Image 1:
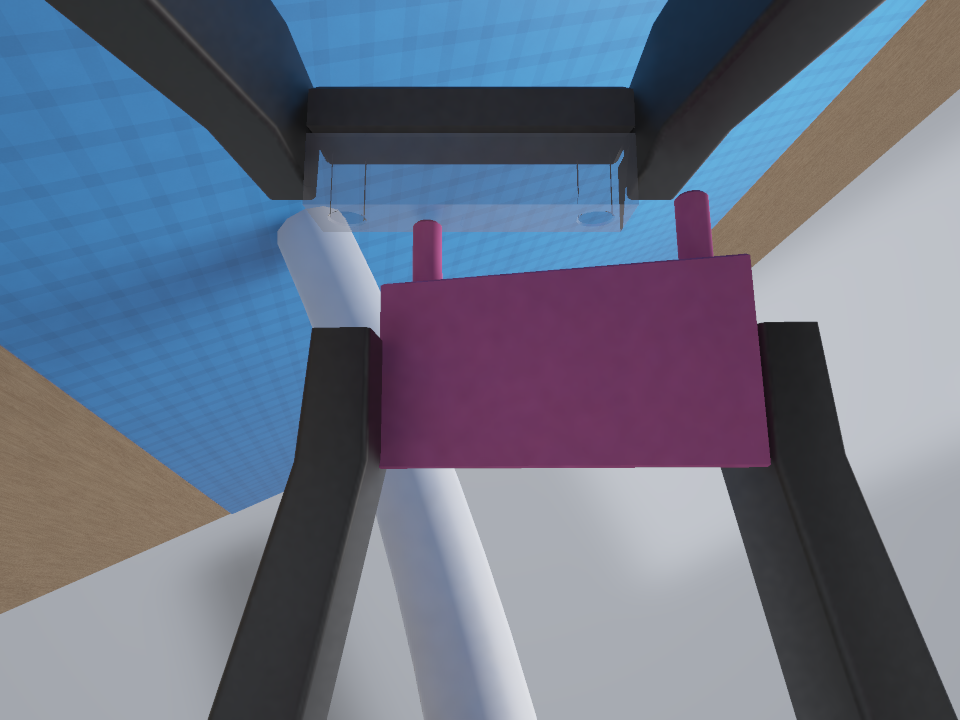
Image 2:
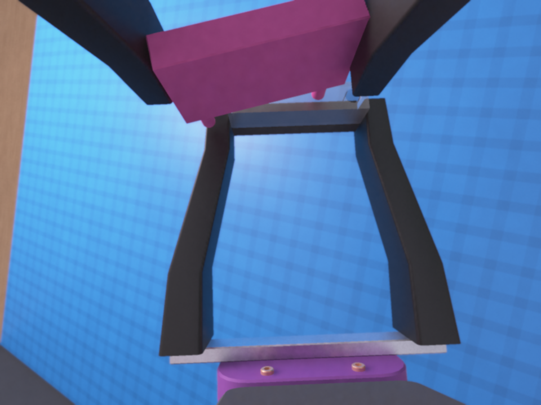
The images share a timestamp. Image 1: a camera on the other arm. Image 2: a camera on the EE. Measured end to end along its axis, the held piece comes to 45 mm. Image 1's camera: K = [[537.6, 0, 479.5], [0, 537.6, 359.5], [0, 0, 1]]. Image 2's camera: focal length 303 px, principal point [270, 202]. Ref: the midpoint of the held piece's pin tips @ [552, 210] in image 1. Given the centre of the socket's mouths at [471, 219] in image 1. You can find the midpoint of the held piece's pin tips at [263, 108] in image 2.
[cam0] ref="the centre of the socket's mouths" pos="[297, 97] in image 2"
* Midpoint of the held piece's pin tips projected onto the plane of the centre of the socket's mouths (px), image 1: [552, 207]

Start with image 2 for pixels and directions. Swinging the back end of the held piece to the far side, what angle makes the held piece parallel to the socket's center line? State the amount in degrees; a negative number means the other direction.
1
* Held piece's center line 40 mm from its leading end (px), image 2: [259, 39]
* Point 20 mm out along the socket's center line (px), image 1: [471, 322]
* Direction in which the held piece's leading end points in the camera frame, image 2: [0.01, 0.20, 0.98]

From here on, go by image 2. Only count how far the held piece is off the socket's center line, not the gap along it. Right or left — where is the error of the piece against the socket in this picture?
Left

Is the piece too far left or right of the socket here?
left

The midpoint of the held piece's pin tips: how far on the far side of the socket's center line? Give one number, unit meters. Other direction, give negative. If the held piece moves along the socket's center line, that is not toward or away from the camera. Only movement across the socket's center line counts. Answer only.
-0.0066
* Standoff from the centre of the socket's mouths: 0.0006 m
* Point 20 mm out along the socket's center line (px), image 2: [302, 66]

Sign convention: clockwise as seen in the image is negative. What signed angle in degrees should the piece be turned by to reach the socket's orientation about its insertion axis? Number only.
-13

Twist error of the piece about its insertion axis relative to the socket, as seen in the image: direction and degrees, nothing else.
counterclockwise 13°
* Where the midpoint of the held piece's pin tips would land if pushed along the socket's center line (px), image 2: [263, 109]
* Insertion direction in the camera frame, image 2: [0.00, 0.21, 0.98]

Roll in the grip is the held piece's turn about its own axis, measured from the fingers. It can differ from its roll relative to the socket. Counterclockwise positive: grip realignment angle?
-13°

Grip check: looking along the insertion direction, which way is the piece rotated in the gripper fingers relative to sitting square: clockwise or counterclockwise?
Counterclockwise
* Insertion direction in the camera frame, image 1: [0.00, -0.99, 0.15]

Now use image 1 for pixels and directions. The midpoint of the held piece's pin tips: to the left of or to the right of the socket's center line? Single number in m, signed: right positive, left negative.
0.0149

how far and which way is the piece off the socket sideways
14.9 mm right
